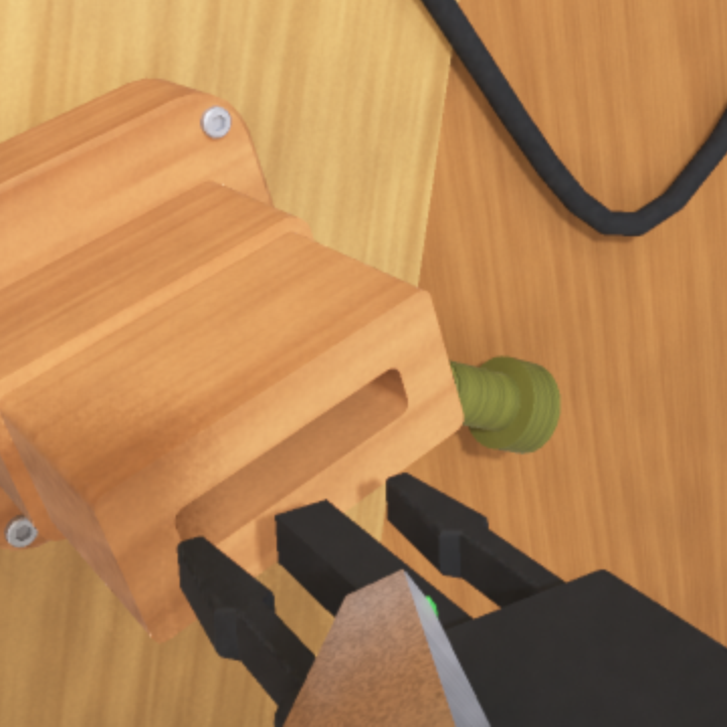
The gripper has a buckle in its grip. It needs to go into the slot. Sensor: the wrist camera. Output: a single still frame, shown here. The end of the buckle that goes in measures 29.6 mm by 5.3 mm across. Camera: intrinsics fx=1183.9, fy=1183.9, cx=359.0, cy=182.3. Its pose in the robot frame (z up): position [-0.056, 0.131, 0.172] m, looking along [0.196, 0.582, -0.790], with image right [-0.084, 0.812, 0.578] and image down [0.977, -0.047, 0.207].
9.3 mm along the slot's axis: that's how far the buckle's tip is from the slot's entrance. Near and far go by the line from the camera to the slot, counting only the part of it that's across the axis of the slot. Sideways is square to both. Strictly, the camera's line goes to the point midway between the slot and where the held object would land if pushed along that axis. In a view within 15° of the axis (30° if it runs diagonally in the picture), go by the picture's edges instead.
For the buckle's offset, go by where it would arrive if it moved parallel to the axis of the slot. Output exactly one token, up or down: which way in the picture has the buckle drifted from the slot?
down

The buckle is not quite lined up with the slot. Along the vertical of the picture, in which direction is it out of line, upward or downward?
Downward

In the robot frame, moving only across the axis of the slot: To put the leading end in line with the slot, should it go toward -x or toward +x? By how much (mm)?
2.7 mm -x

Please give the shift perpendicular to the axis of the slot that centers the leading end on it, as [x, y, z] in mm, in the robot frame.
[-2.7, 5.5, 0.0]

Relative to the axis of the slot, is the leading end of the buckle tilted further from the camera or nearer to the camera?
further

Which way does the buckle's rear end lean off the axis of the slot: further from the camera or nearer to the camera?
nearer

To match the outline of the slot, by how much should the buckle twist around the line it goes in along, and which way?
Anticlockwise, 17°.

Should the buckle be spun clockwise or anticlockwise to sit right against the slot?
anticlockwise

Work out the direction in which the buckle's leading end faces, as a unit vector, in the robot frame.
[0.05, 0.10, -0.99]

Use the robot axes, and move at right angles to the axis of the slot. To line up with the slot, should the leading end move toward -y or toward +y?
+y

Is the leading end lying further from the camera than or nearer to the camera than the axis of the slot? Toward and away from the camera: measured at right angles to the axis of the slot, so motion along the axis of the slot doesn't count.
nearer

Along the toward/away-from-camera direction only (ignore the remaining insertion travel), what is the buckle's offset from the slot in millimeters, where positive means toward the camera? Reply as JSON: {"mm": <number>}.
{"mm": 2.4}

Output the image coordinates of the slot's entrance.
(298,459)

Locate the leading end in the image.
(300,528)

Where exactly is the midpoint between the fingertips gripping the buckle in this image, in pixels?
(454,674)

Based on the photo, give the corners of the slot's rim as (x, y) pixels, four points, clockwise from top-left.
(170,515), (397,363), (410,409), (190,563)

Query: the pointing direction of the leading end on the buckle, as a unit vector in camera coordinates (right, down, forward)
[-0.50, -0.16, 0.85]

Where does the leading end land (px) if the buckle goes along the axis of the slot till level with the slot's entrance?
(254,491)

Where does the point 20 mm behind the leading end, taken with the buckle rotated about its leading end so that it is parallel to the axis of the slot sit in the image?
(420,626)
